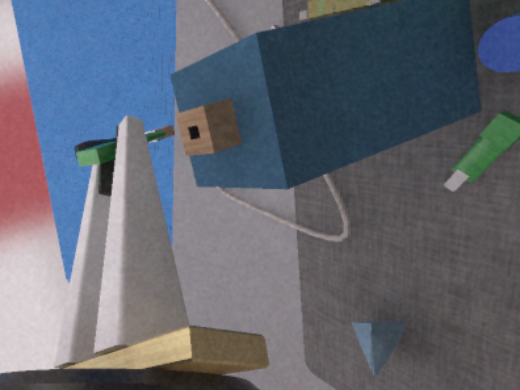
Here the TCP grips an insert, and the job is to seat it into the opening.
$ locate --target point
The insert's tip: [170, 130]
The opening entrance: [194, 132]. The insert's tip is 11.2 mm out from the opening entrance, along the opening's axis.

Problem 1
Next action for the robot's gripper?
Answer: Swing the insert's rear end 17 degrees further from the camera, pivoting on its tip. Twist it 3 degrees anticlockwise, as seen from its rear end. Shift the insert 3.8 mm toward the bottom of the picture. Then guide it straight in.
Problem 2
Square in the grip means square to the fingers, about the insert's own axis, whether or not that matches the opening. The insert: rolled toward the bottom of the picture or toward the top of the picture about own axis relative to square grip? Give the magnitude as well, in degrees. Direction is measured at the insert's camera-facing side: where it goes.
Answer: Can't tell exactly from this view: somewhere between 2 degrees up and 37 degrees down. I'd look again from closer, or from another side.
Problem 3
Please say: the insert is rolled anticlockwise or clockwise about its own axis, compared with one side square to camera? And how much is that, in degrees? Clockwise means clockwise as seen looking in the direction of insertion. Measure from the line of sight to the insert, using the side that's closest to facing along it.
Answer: Unclear from this view: probably between 34 degrees clockwise and 5 degrees anticlockwise. I'd look again from closer, or from another side.
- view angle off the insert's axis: 42 degrees
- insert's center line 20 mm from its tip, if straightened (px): [128, 142]
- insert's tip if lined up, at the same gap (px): [172, 139]
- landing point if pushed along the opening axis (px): [191, 123]
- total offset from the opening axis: 3.8 mm
